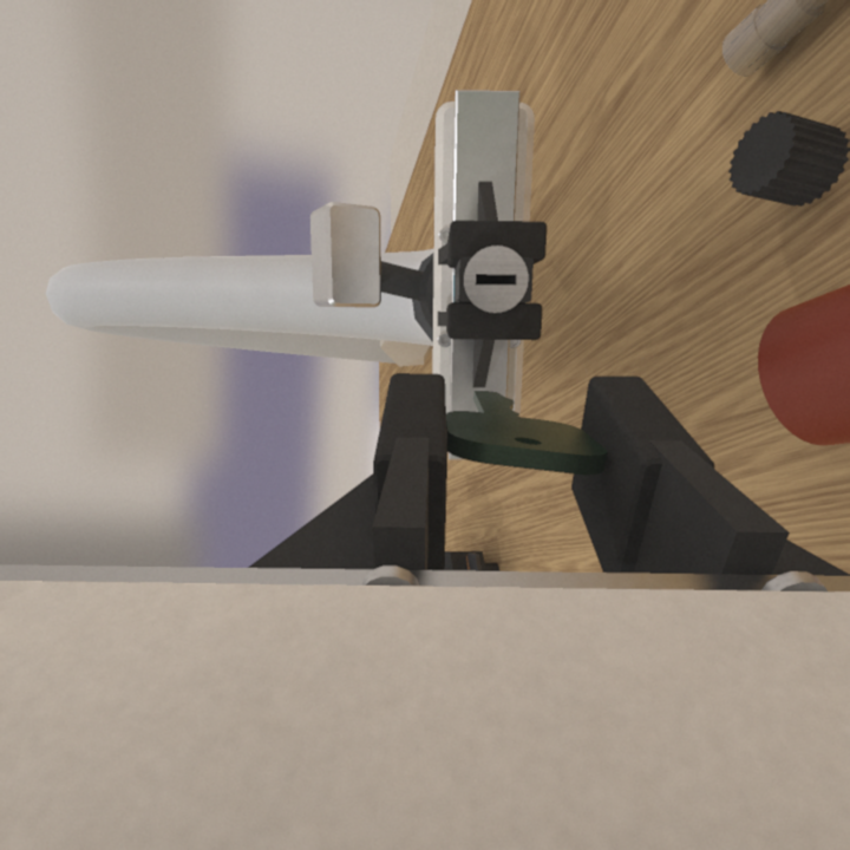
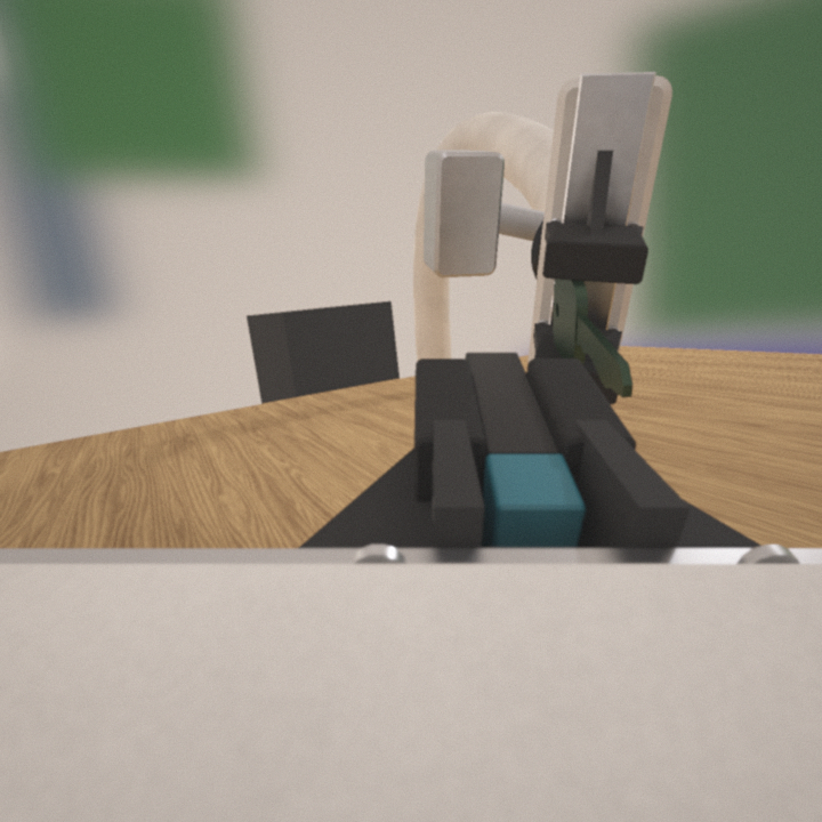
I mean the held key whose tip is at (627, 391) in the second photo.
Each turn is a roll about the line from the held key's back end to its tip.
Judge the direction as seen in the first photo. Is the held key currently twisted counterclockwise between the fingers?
no
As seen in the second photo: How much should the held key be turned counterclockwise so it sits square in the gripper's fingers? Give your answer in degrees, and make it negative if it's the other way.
-6
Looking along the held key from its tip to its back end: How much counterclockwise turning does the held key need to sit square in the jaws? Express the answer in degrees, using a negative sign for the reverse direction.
-6
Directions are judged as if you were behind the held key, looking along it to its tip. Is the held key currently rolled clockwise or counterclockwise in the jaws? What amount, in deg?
clockwise, 6°
